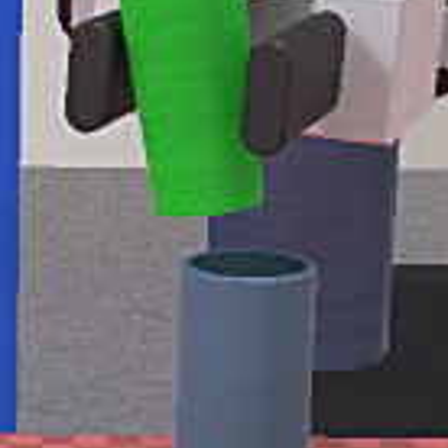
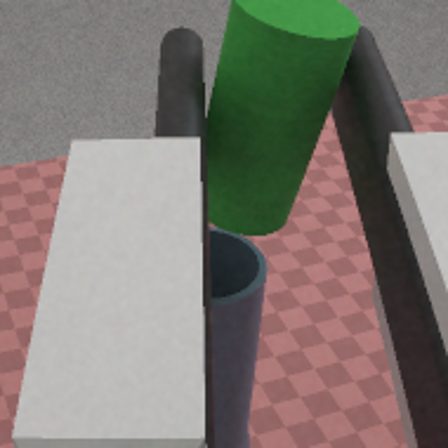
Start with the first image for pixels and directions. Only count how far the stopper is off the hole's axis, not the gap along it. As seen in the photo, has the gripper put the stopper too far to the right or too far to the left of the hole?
It has put it too far to the left.
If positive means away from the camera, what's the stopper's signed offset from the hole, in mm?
-3.2 mm
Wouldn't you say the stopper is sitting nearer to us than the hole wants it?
Yes
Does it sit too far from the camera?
No.
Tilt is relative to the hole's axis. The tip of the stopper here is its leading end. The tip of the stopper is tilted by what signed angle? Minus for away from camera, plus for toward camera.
+3.1°
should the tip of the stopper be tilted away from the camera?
yes
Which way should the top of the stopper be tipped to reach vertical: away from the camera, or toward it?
toward
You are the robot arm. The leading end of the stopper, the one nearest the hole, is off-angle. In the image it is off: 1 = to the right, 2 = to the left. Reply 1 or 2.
1
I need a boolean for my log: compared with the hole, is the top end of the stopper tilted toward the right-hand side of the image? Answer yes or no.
no
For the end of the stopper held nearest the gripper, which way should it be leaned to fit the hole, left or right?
right
